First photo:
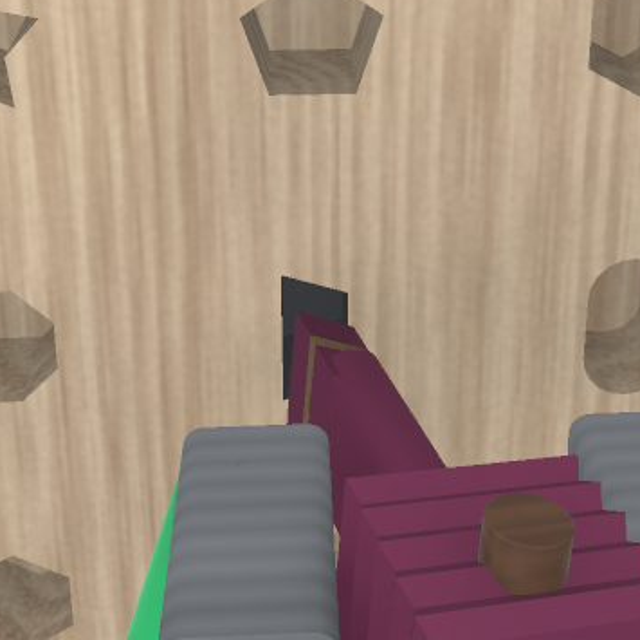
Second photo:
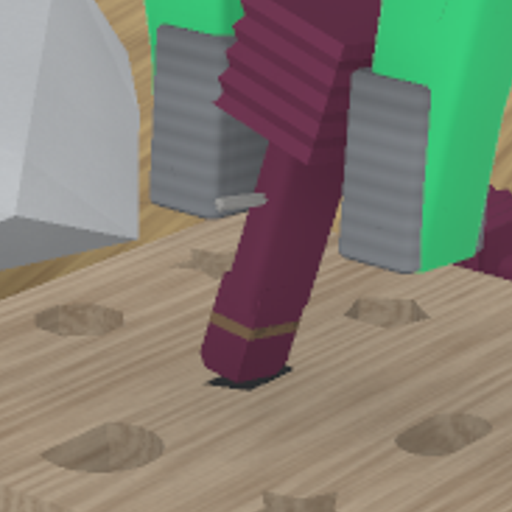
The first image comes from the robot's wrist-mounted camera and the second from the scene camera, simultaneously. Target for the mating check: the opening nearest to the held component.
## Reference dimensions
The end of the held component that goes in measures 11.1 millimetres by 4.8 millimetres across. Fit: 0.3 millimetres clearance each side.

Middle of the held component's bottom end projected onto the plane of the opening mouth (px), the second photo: [244, 378]
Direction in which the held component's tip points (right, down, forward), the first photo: [-0.30, -0.22, 0.93]
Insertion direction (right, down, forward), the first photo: [-0.06, -0.34, 0.94]

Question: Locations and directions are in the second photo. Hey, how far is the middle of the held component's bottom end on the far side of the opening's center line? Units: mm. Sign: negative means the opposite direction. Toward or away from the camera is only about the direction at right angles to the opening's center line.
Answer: -1.3
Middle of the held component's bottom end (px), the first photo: [314, 363]
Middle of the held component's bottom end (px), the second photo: [244, 370]
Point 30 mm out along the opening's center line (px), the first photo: [326, 635]

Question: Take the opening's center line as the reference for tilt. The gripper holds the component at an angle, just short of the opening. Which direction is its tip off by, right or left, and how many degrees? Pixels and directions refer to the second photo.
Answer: Left, 15 degrees

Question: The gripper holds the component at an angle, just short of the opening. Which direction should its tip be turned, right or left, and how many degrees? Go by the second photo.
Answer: Right, 15 degrees

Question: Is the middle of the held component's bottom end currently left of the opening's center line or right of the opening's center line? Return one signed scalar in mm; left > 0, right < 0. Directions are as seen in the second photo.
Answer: 1.1

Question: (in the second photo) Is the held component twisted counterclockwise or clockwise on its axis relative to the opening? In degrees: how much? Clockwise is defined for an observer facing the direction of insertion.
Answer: Clockwise, 6°

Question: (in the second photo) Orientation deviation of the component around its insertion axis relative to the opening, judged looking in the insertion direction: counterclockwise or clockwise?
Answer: clockwise
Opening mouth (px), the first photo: [314, 337]
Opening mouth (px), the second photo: [254, 374]

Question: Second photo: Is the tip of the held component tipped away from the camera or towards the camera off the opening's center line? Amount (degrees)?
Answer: Away, 4°

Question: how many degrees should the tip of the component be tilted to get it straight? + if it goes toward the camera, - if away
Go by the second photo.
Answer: +4°
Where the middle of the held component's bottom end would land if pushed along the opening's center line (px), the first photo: [314, 355]
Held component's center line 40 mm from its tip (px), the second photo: [345, 40]
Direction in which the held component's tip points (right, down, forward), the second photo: [-0.32, 0.82, 0.48]
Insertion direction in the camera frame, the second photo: [-0.06, 0.88, 0.46]
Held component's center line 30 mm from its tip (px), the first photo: [448, 610]
